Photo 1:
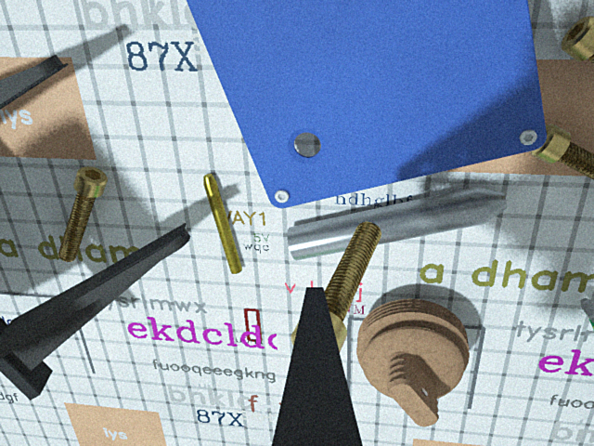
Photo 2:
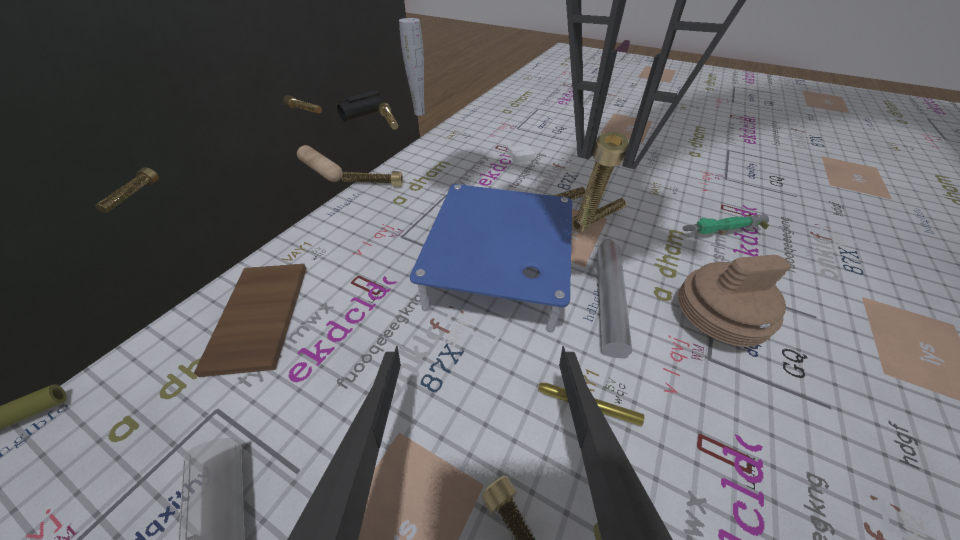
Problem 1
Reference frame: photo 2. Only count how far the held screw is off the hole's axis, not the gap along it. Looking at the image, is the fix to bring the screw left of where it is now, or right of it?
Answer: The fix is to bring it left.
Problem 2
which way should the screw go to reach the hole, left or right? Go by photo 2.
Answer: left
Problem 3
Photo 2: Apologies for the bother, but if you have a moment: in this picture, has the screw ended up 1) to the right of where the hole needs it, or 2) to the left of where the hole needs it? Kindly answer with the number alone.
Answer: 1
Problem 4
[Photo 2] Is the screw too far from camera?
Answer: Yes
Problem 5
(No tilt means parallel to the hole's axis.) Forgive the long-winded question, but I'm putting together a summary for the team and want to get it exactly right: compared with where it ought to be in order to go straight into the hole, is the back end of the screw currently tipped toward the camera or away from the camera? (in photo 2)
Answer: Toward
